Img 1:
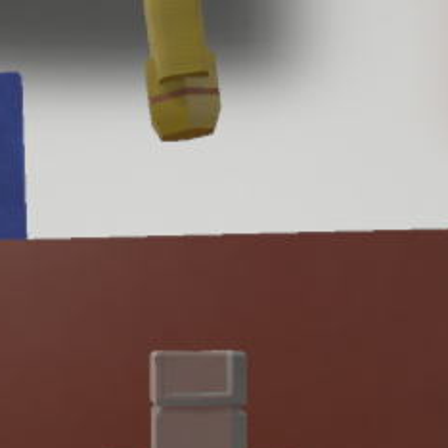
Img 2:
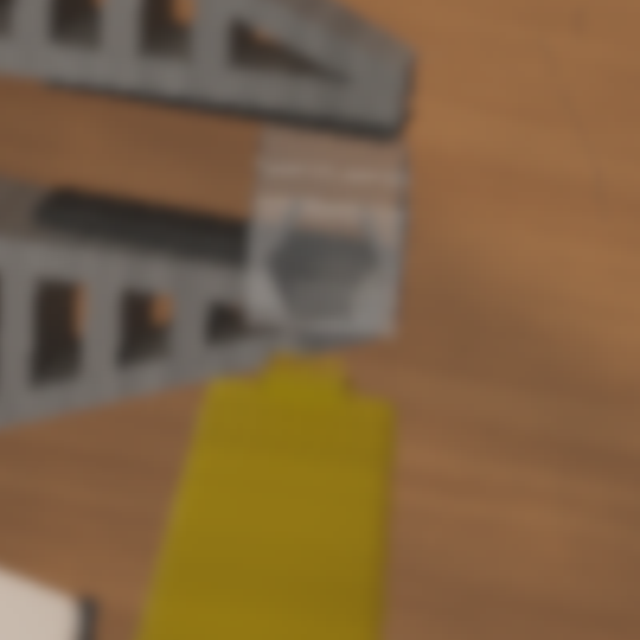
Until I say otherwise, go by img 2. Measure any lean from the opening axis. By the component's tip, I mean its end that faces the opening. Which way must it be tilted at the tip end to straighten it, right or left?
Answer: left

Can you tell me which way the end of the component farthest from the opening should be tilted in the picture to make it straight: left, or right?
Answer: Right

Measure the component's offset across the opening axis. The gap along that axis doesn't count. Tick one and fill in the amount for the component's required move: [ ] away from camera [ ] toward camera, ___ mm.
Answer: Away from camera, 1 mm

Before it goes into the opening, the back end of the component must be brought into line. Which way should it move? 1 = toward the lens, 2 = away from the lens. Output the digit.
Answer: 2

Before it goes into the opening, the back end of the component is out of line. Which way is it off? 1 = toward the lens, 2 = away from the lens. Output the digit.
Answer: 1

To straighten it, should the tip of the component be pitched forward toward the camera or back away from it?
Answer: The tip should be pitched forward toward the camera.

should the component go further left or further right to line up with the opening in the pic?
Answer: further right

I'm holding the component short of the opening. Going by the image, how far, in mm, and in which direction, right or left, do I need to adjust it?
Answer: 1 mm, right
